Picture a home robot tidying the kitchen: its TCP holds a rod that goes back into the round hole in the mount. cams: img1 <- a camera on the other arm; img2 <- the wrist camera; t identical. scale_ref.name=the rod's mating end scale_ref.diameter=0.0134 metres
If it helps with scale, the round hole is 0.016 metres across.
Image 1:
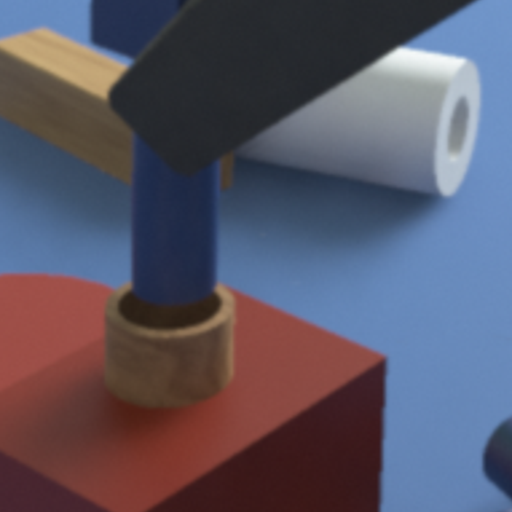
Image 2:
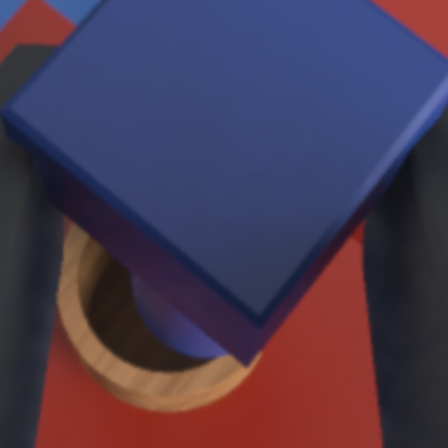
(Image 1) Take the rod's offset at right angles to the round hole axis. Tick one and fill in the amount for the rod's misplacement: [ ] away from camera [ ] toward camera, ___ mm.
Away from camera, 3.5 mm
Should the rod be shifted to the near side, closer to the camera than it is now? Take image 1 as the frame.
Yes
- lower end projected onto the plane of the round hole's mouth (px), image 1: (174, 292)
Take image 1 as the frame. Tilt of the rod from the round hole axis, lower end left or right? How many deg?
0°
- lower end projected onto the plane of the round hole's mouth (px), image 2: (208, 281)
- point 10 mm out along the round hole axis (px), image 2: (167, 256)
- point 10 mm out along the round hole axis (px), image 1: (171, 243)
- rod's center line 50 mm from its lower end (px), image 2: (231, 112)
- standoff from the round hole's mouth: 1.5 mm
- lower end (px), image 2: (208, 278)
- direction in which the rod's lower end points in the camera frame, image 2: [-0.03, 0.42, 0.91]
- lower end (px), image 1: (174, 283)
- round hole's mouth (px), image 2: (168, 279)
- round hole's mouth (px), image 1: (170, 304)
